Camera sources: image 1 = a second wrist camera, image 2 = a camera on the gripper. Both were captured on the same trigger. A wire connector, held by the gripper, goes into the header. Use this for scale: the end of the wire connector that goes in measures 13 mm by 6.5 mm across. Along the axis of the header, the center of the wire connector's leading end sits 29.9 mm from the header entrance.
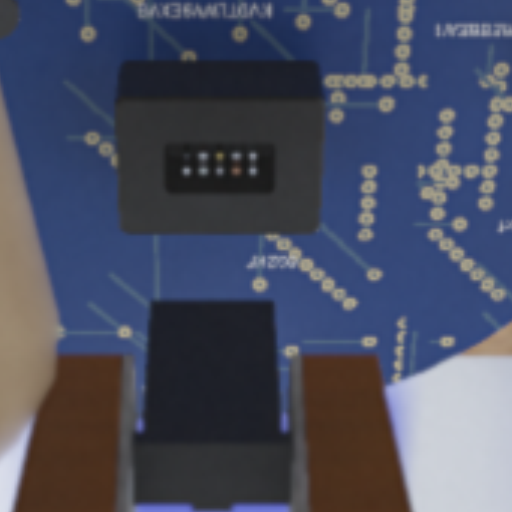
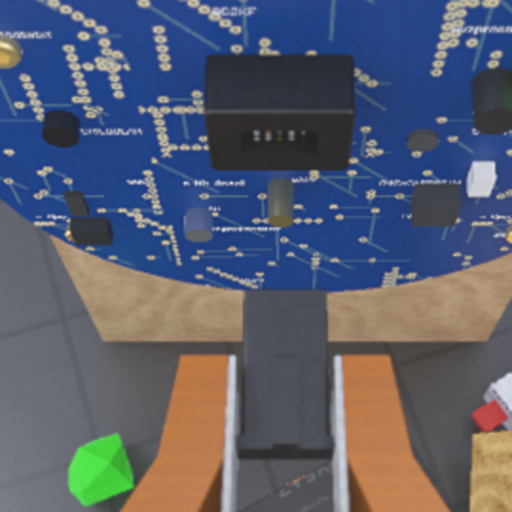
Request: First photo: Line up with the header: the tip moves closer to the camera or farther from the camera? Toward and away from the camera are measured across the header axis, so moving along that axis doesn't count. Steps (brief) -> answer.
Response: The first photo: tip at [212, 324], header at [219, 168]
The second photo: tip at [285, 296], header at [279, 143]
Let g be the gap along the axis, d the offset away from the first photo's camera, and s the offset to the right in the first photo
s ≈ -0.9 mm
In the first photo it looks 16.0 mm out along the axis: 0.45 g + 0.9 d + 0.01 s = 16.0
In the second photo it looks 23.4 mm out along the axis: 0.84 g - 0.55 d + 0.01 s = 23.4
Solving: g = 29.8 mm, d = 2.9 mm
Answer: Closer

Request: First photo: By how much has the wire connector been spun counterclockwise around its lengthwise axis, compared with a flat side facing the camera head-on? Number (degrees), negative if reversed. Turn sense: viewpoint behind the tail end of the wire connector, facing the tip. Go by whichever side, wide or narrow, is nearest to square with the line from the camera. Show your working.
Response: Across its tip, its midline runs from [149, 324] to [274, 324]
Square to the camera, that would run from [149, 324] to [274, 324]
So it's rolled about 0°
Answer: 0

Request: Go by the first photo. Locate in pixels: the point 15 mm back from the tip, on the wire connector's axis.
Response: [212, 407]

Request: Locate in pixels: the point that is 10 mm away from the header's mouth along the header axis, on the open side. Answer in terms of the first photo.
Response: [220, 208]

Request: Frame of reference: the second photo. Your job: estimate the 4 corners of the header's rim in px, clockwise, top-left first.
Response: [240, 132], [319, 132], [318, 154], [241, 154]

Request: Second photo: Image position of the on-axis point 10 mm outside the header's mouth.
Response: [279, 195]

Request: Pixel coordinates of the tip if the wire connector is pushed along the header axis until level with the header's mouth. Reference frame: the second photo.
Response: [285, 133]

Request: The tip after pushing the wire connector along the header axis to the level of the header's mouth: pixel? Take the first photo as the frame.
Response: [212, 191]

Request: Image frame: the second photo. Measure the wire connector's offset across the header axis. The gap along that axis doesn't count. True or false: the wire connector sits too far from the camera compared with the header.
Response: False

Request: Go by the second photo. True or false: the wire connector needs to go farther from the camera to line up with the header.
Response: True

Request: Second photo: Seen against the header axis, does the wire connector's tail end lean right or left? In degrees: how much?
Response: 0 degrees
